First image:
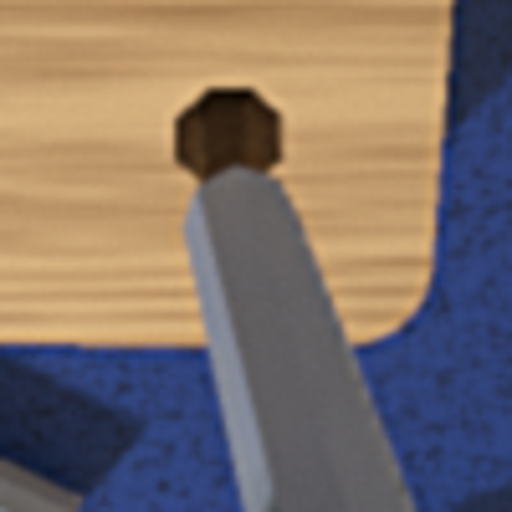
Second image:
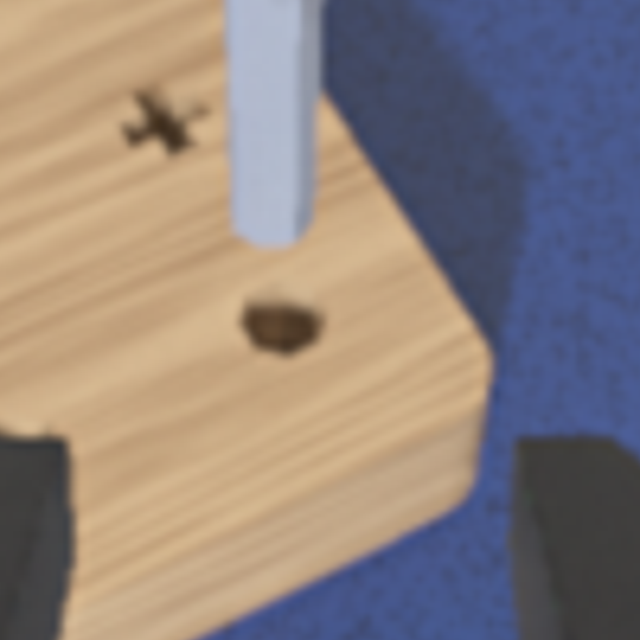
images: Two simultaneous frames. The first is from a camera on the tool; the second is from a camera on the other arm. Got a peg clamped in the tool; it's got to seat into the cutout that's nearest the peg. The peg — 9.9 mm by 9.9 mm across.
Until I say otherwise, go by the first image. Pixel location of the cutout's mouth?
(229, 139)
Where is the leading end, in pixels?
(240, 220)
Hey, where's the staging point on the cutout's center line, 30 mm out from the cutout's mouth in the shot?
(243, 266)
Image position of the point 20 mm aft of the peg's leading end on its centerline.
(268, 312)
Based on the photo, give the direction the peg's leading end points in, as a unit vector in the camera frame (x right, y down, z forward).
[0.02, -0.37, 0.93]
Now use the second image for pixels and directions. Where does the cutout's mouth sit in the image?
(283, 317)
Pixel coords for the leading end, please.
(272, 214)
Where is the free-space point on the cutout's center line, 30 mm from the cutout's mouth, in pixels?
(276, 195)
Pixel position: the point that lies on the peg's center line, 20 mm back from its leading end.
(272, 110)
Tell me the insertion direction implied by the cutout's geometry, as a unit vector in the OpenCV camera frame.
[-0.02, 0.49, 0.87]
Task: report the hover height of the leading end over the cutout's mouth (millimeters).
23.5
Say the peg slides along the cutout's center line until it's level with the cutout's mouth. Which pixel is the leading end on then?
(278, 308)
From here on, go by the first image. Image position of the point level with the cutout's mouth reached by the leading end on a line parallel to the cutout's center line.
(229, 125)
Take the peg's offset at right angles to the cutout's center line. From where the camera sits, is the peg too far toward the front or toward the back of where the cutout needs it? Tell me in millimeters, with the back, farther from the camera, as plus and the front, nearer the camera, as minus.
-1.5 mm
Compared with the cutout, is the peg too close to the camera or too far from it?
Too close
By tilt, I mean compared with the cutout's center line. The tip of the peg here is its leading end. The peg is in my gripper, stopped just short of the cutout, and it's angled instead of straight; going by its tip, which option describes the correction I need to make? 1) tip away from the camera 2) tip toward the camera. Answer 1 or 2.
2
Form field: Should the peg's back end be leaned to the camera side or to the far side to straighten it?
The back end should be leaned 2° to the far side.
